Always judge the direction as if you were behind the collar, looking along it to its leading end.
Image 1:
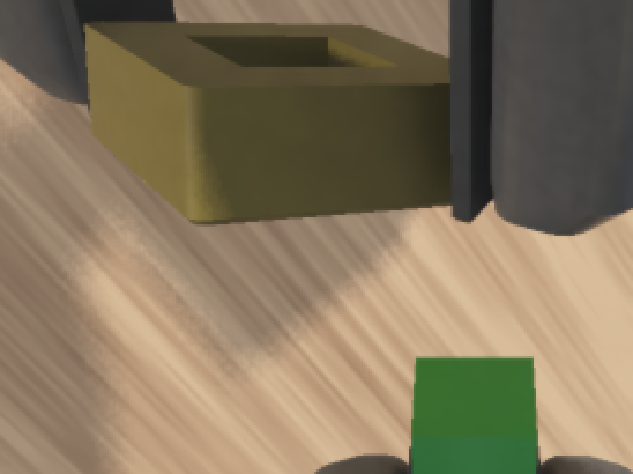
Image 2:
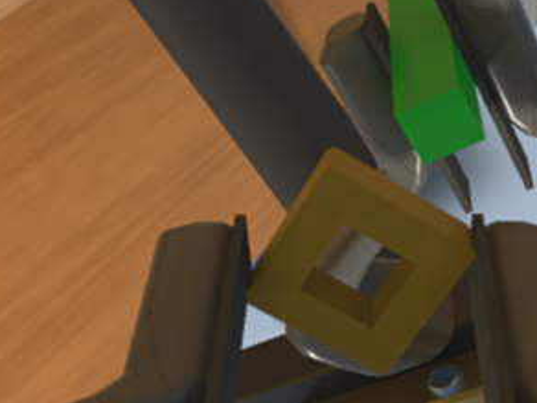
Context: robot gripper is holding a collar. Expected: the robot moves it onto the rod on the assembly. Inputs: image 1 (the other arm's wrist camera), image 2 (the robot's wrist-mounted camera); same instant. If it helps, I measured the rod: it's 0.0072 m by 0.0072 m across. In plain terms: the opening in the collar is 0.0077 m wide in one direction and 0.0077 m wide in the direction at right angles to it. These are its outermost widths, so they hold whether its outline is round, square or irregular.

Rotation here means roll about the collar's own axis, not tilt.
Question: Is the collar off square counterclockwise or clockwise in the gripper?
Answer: Clockwise
